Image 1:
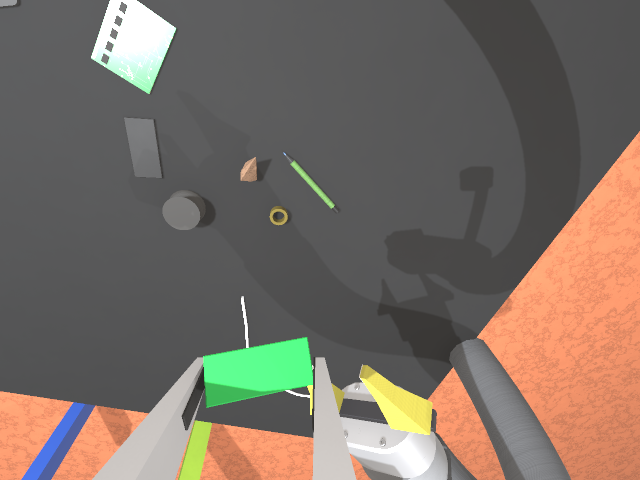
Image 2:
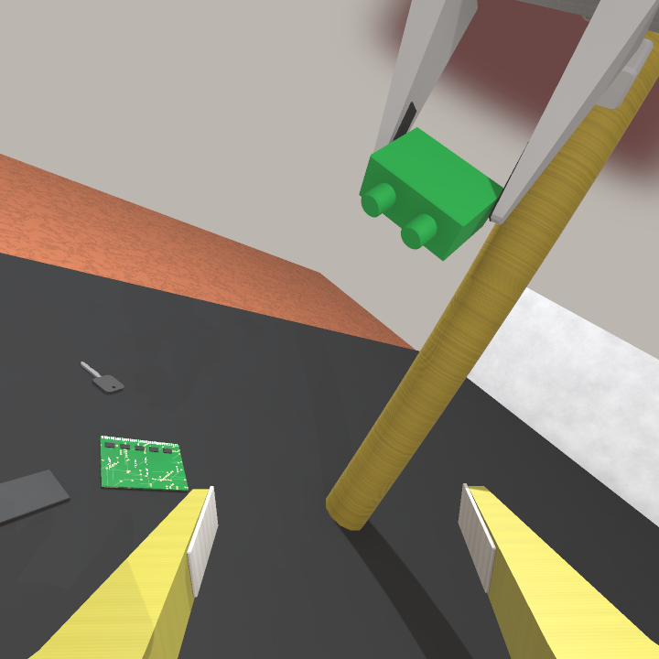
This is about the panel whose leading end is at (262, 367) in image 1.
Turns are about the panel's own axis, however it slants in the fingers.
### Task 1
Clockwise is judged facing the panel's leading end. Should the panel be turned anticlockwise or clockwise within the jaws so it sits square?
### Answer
Anticlockwise
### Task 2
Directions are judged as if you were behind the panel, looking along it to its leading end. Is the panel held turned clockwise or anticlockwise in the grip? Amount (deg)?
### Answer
Anticlockwise, 10°
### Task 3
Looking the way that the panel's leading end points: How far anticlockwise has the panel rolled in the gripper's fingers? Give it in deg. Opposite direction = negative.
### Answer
10
